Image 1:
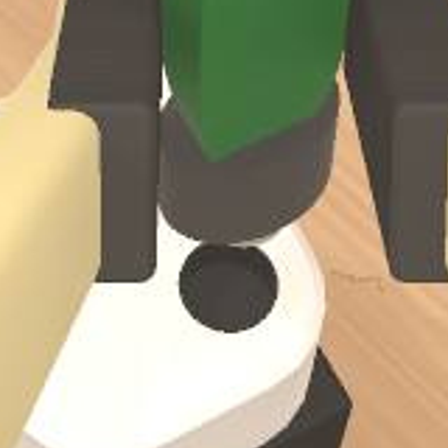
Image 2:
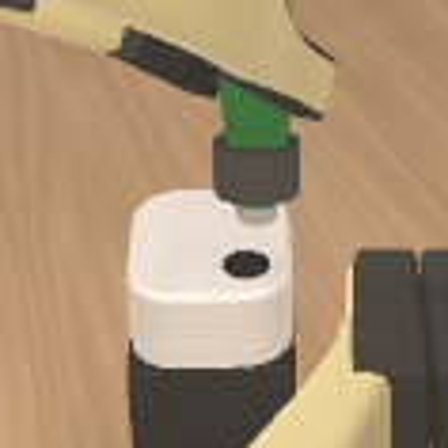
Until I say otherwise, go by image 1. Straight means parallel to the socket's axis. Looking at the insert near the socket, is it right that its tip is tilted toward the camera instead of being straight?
Yes
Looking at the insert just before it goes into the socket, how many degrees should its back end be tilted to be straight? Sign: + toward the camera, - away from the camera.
+3.2°
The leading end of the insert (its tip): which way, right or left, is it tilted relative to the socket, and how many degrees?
Right, 2.0°
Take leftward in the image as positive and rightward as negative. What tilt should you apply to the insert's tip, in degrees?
2.0°
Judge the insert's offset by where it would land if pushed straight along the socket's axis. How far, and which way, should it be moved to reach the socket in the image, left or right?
0.7 mm left
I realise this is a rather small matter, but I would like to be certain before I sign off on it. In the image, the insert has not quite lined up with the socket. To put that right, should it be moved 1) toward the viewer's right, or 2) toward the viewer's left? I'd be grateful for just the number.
2
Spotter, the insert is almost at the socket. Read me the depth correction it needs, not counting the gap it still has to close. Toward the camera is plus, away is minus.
+3.5 mm
